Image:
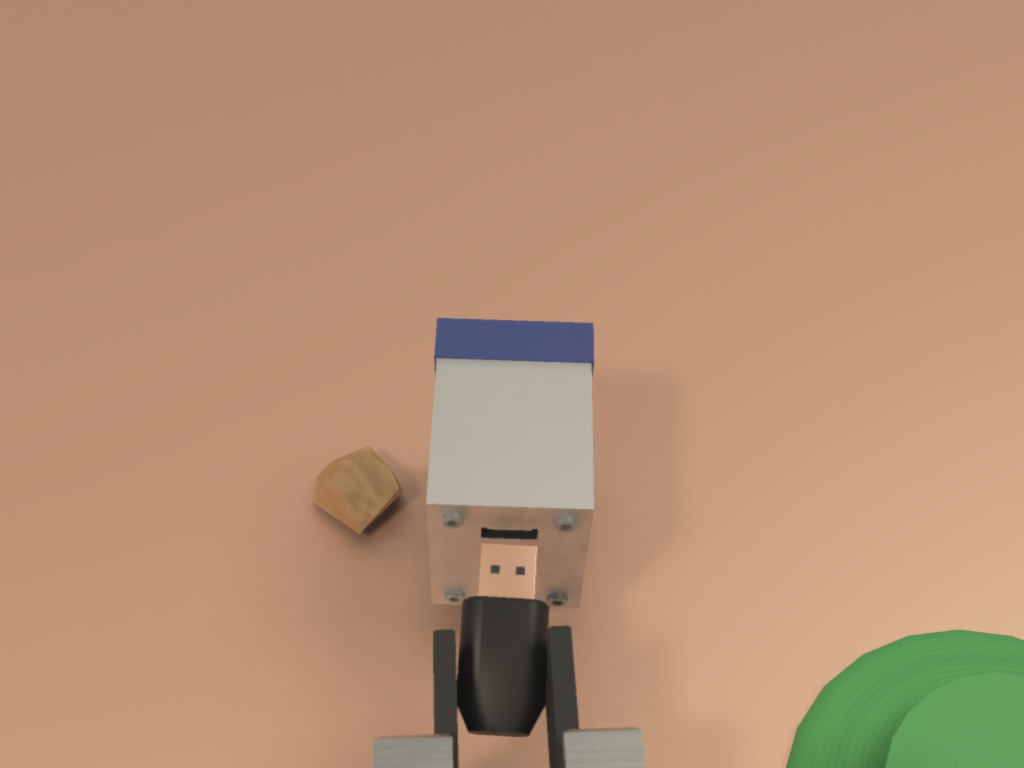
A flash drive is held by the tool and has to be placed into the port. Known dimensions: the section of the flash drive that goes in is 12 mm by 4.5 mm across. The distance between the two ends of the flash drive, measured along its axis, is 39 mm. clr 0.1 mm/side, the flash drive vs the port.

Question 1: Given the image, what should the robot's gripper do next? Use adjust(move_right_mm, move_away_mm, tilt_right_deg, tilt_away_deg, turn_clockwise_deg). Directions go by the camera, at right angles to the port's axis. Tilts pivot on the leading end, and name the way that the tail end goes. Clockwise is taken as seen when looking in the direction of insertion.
adjust(0.0, 1.6, 2, -14, 0)
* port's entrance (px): x=509, y=533
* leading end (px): x=509, y=546
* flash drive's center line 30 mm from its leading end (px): x=501, y=689
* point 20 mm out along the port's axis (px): x=507, y=618
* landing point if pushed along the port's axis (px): x=509, y=529
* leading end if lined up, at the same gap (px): x=508, y=549
